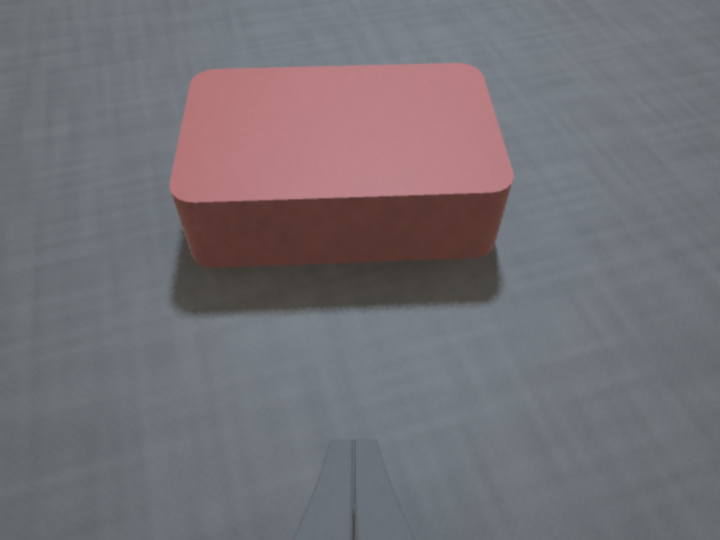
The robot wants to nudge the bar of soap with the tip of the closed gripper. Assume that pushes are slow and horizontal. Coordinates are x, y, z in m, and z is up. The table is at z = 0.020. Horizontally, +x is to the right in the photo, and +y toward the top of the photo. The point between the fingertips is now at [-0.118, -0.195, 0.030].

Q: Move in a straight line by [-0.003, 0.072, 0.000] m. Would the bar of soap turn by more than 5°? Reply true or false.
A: false
